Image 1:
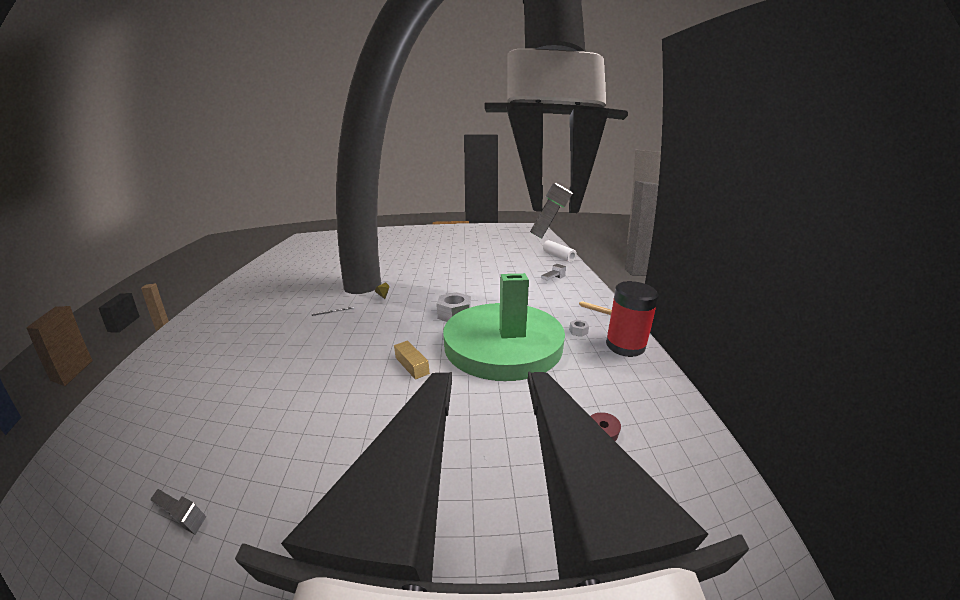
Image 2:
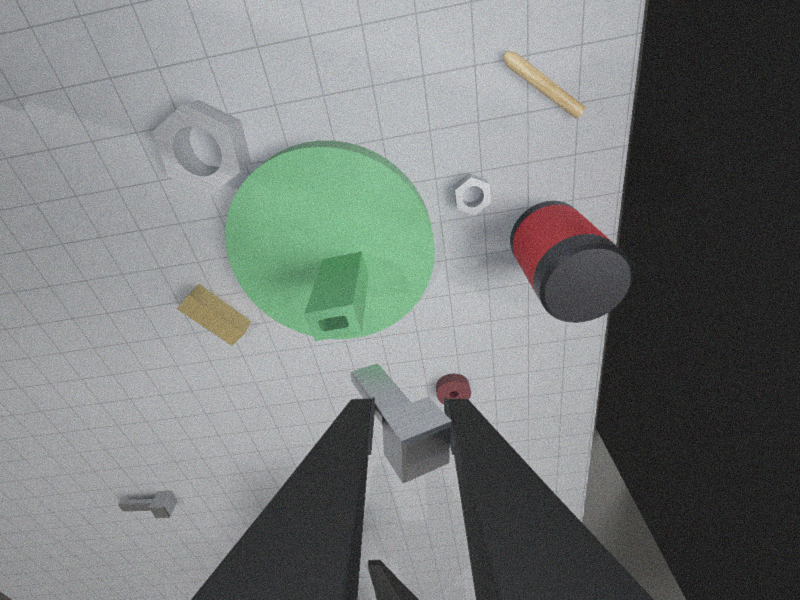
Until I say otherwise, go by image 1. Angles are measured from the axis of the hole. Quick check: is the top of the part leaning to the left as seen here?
No.

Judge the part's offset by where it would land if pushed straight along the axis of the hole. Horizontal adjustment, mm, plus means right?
-17.7 mm

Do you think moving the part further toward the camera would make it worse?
No

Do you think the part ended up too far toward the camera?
No

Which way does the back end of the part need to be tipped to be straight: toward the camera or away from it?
The back end needs to be tipped toward the camera.

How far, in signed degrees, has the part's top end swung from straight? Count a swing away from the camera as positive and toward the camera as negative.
+7°
